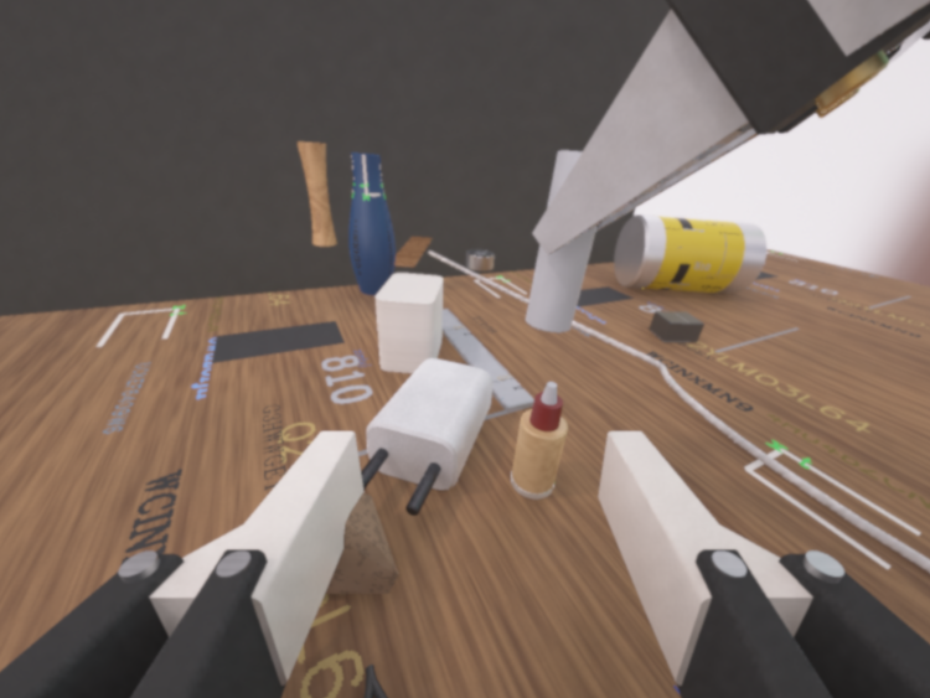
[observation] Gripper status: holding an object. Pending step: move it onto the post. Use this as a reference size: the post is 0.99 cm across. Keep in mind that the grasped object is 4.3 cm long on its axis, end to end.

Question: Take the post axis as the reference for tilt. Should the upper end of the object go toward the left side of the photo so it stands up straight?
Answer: Yes
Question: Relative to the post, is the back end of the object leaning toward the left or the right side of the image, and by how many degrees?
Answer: Toward the right side, 2 degrees
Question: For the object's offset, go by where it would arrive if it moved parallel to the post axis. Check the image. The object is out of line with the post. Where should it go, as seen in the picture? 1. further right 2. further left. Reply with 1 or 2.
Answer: 1
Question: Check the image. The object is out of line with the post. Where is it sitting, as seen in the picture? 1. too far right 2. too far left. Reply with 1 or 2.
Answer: 2
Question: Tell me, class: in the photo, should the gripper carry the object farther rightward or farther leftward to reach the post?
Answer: It should carry it farther rightward.
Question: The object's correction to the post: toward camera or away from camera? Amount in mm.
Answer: Toward camera, 1.5 mm.
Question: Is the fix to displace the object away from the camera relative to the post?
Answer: No
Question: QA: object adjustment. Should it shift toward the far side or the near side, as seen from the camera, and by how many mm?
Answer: Near side, 1.5 mm
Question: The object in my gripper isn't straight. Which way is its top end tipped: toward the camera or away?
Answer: Away from the camera.
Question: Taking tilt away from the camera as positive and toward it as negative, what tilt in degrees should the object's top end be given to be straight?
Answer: -5°
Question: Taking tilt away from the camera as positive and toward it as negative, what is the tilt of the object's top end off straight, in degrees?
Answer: +5°
